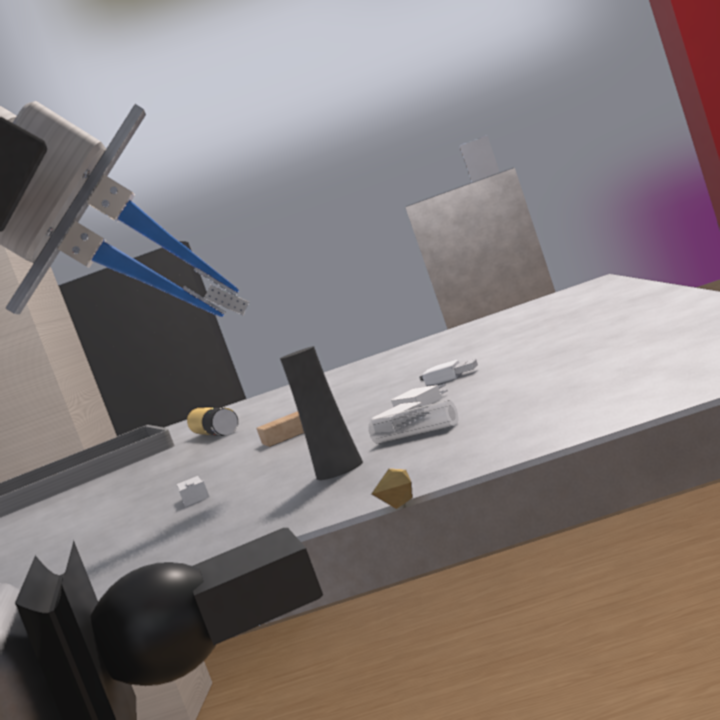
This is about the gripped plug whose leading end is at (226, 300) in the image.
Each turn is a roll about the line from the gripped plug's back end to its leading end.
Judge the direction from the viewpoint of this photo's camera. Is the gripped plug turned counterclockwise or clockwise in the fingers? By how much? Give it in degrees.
8° counterclockwise
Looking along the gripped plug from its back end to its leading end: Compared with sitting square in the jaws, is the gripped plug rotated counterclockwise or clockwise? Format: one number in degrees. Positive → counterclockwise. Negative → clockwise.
-8
